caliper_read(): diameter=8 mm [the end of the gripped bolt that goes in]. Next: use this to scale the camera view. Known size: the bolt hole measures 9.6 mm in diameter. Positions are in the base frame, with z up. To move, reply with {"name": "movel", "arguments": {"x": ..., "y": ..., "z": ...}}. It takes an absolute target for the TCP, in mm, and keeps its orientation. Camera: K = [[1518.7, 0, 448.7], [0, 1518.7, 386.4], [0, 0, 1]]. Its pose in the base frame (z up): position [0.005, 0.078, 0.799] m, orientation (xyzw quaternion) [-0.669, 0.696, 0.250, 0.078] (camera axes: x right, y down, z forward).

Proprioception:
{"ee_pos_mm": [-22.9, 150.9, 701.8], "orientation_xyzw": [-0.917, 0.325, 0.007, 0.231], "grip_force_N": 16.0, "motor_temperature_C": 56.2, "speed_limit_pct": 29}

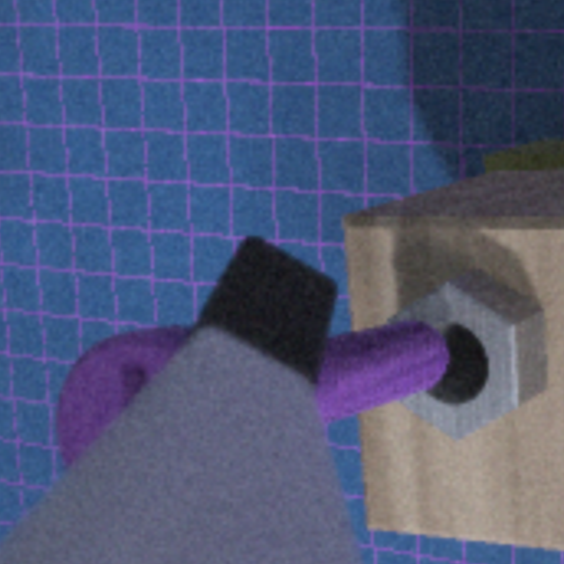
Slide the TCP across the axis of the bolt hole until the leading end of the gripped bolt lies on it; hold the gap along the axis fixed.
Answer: {"name": "movel", "arguments": {"x": -24.9, "y": 149.2, "z": 701.8}}

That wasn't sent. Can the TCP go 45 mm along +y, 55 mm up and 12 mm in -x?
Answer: {"name": "movel", "arguments": {"x": -34.9, "y": 195.9, "z": 756.8}}
